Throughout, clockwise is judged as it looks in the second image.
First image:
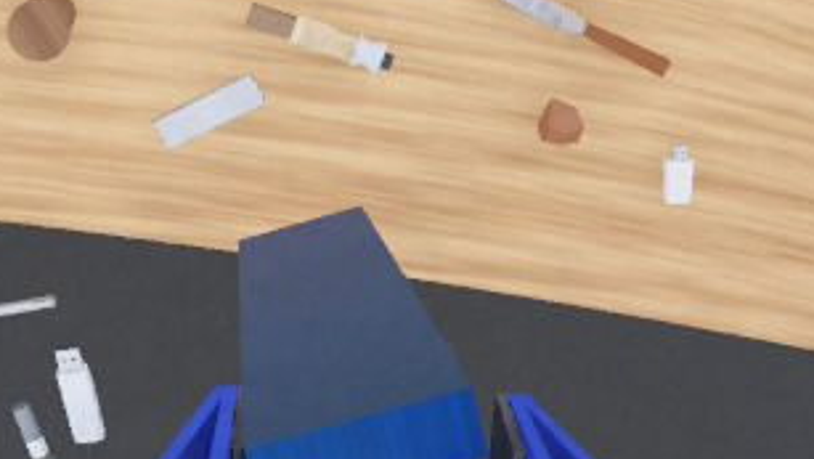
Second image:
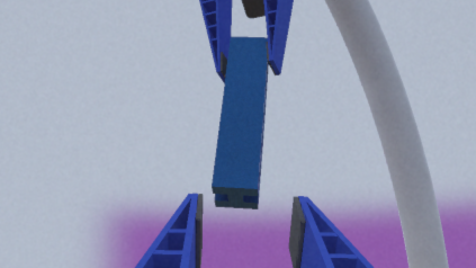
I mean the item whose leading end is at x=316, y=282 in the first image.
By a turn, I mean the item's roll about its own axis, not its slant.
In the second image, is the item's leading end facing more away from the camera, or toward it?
Toward
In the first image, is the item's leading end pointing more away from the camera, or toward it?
Away
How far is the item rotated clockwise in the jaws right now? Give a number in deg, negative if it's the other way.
17
